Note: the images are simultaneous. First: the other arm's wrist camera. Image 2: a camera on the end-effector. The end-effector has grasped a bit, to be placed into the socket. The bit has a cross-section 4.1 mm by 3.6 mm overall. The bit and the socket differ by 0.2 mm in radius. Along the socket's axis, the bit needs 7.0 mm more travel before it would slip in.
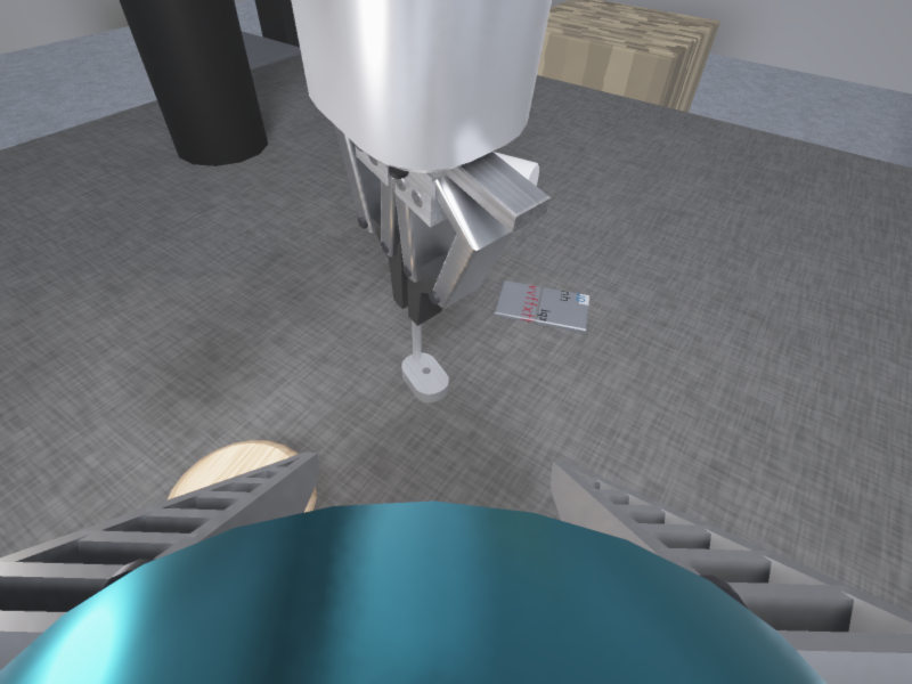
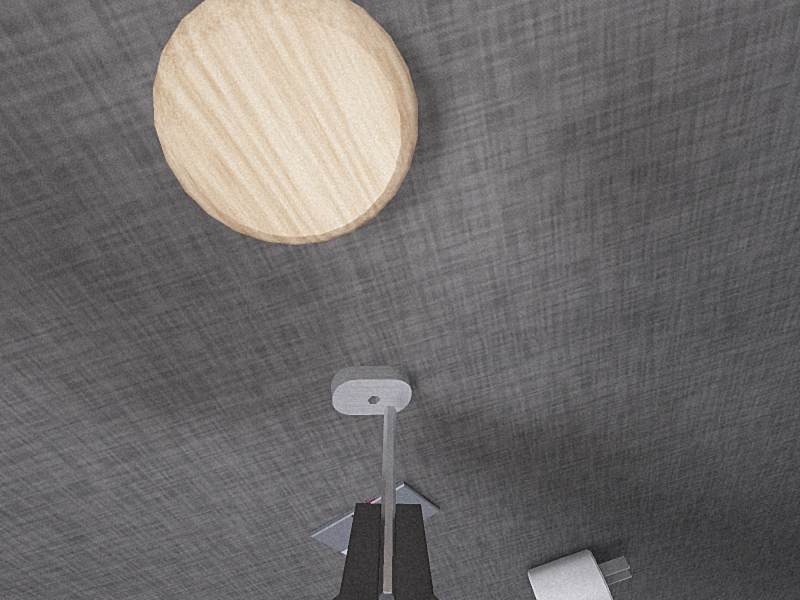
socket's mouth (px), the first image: (426,370)
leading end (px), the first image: (416,357)
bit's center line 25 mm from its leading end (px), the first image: (416,328)
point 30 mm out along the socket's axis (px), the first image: (425,327)
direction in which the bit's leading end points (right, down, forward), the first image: [-0.06, 0.55, 0.84]
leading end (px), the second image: (390,409)
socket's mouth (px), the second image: (374,400)
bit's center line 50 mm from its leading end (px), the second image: (387,545)
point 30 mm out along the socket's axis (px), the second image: (387,472)
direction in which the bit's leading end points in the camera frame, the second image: [0.00, -0.51, 0.86]
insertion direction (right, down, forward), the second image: [-0.17, -0.59, 0.79]
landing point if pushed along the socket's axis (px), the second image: (387,394)
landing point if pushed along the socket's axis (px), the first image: (417,367)
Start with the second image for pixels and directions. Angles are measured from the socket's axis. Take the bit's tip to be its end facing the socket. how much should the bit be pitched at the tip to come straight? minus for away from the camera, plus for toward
+7°
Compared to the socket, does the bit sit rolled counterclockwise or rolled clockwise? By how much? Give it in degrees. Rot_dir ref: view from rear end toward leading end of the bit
Can't tell exactly from this view: probably between 19° clockwise and 11° counterclockwise. I'd look again from closer, or from another side.
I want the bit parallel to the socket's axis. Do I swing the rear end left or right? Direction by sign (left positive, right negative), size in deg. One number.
-9
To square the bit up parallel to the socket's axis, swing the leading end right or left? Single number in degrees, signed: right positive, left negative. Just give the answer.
-9
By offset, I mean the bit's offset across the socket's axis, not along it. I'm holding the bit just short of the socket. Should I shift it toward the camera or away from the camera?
I should shift it away from the camera.
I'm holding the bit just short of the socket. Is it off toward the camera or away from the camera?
It's off toward the camera.
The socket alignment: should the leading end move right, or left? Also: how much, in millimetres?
left, 4.9 mm
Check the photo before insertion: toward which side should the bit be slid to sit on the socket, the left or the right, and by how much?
The left, 4.9 mm
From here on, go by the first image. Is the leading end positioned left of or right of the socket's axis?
left
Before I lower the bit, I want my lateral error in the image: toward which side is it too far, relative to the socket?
The left.
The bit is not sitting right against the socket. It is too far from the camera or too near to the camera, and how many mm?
Too far from the camera, by 2.5 mm.
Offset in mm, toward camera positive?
-2.5 mm
